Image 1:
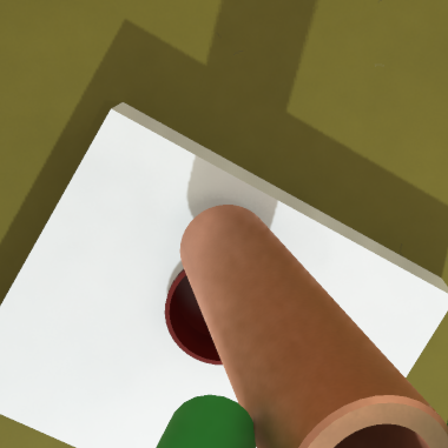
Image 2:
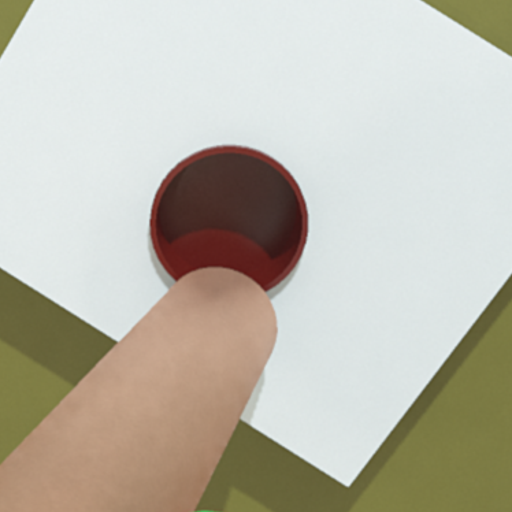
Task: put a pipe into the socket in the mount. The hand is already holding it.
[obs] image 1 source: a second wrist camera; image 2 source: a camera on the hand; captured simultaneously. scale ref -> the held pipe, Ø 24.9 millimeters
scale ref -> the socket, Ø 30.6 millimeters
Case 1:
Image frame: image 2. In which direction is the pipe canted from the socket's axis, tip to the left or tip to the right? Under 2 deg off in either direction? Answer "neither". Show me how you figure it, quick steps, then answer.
Tip at [217, 325]
50 mm back along its center line: [158, 408]
If it were straight, that would be at [219, 412]
The difference has a component of 60.6 px to the left
At about 6.1 px/mm, that's 60.6 / 6.1 = 9.9 mm
Its rear end leans asin(9.9 / 50) = 11° that way, so its tip points to the right
Final answer: Right

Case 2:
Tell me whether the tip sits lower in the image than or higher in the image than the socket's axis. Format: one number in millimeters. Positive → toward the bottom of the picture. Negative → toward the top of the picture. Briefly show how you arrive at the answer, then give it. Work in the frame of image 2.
Tip at [217, 325], socket at [228, 224]
Gap along the axis ≈ 5.3 mm
Pushed straight in, it lands at [217, 318]
Its miss has a component of 93.5 px toward the bottom of the picture
Scale that way ≈ 4.57 px/mm
Offset = 93.5 / 4.57 = 20.5 mm
Final answer: 20.5

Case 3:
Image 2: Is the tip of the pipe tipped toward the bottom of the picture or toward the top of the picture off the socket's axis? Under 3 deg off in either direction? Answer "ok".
ok

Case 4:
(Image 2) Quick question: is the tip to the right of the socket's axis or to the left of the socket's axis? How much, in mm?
Left, 1.6 mm

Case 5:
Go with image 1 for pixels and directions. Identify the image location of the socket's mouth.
[223, 311]

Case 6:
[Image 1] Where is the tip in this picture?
[225, 248]

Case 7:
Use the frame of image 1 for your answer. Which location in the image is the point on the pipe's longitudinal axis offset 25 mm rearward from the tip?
[241, 273]

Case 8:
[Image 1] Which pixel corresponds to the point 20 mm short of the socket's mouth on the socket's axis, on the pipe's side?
[220, 337]

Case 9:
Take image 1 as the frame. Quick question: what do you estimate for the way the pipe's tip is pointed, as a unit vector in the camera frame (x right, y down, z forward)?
[-0.34, -0.18, 0.92]

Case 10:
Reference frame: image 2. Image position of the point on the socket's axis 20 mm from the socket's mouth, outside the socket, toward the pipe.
[229, 245]

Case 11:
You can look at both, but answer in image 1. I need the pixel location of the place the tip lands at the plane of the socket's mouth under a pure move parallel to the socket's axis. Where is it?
[226, 243]
